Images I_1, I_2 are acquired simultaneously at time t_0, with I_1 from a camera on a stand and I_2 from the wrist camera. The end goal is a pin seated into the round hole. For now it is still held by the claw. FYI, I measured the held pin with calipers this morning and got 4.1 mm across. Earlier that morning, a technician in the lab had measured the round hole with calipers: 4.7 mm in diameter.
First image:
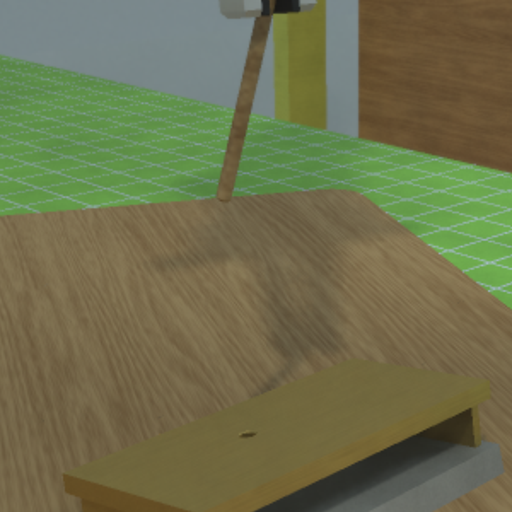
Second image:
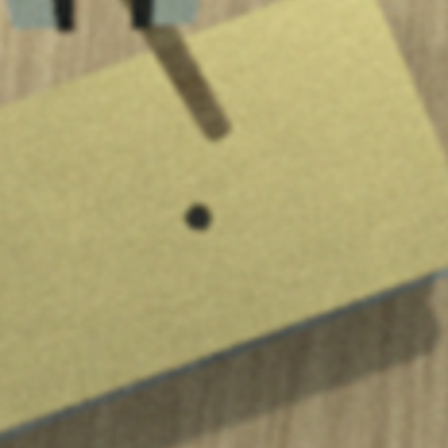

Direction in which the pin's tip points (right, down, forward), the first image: [-0.24, 0.94, 0.24]
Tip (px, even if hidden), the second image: (217, 128)
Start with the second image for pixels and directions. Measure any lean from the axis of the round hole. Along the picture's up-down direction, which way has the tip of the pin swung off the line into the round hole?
Downward
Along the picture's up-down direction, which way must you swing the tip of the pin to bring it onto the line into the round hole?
Upward
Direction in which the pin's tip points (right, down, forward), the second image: [0.39, 0.33, 0.86]
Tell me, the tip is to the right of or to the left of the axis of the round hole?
Left
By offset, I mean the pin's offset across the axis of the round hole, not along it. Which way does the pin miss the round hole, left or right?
left
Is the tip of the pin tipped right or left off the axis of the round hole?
Right
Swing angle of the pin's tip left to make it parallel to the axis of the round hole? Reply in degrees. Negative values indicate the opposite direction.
16
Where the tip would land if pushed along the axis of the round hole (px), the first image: (253, 434)
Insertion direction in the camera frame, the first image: [0.10, 0.97, 0.21]
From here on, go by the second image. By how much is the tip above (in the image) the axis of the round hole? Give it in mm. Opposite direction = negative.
1
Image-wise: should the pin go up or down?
Down
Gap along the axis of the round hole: 64 mm
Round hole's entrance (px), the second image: (198, 217)
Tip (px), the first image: (222, 200)
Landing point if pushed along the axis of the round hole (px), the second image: (192, 209)
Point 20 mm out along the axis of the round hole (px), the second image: (205, 197)
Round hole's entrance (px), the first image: (247, 434)
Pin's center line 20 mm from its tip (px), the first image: (239, 126)
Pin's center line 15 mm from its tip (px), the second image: (190, 83)
